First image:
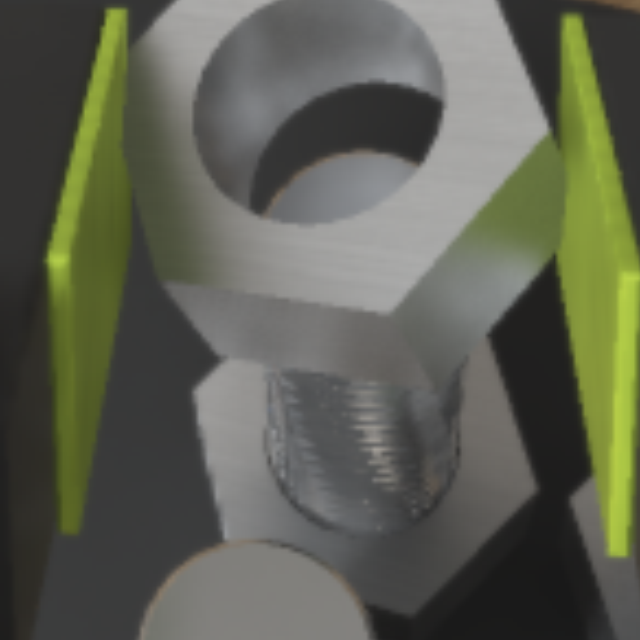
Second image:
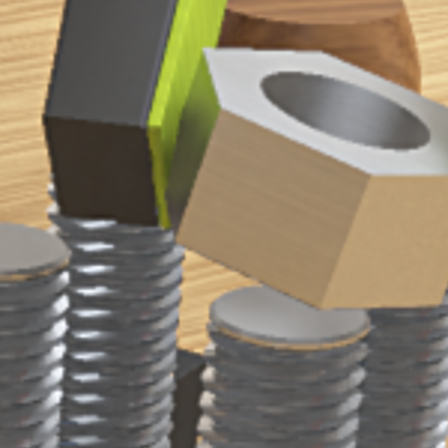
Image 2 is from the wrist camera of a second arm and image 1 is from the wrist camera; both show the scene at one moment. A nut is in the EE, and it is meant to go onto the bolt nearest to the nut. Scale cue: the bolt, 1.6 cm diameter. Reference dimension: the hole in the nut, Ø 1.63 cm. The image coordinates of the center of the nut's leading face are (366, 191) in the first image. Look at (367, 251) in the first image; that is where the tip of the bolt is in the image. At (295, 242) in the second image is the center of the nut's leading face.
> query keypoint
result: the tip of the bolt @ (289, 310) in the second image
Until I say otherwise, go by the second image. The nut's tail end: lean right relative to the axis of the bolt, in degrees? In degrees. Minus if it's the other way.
14

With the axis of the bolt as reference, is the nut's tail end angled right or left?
right
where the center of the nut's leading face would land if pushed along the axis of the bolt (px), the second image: (288, 315)
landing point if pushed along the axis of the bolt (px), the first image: (365, 234)
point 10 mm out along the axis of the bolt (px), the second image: (299, 210)
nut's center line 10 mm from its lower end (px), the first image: (330, 127)

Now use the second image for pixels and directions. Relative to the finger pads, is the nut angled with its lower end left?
yes
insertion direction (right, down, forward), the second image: [-0.02, 0.88, 0.47]

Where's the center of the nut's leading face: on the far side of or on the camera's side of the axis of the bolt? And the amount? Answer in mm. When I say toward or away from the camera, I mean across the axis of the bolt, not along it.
camera's side, 1 mm

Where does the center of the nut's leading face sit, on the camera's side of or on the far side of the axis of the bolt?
camera's side
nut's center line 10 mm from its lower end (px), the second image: (332, 146)

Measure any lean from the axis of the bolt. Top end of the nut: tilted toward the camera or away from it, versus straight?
Toward

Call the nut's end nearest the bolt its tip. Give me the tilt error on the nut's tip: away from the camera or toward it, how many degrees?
Away from the camera, 2°
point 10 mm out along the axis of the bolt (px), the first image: (368, 192)
